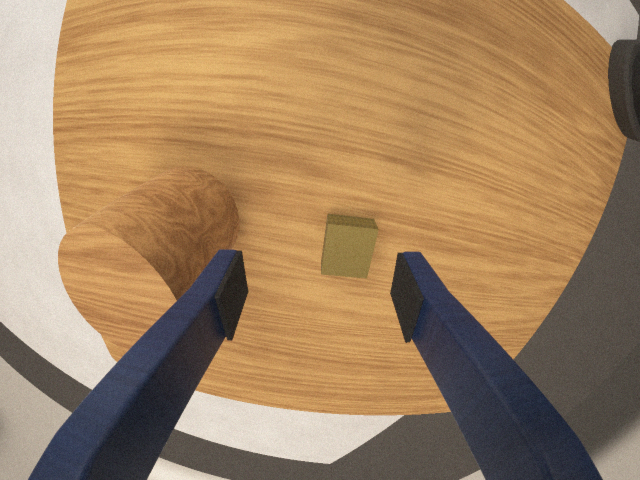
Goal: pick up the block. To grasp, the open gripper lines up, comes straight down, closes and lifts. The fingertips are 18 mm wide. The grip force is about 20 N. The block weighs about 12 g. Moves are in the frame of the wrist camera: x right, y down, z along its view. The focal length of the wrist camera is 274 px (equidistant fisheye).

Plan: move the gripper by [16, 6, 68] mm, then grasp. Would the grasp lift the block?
Yes

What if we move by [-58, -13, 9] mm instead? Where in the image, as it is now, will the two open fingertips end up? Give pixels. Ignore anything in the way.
[131, 235] and [235, 236]

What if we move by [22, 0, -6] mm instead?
[306, 274] and [456, 273]

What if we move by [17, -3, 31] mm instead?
[299, 258] and [410, 258]

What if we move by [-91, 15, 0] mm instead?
[77, 293] and [157, 306]

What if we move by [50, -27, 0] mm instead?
[388, 195] and [506, 203]

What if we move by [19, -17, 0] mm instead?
[298, 222] and [442, 225]

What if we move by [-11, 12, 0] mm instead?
[219, 303] and [363, 307]

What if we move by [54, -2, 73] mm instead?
[364, 255] and [441, 255]
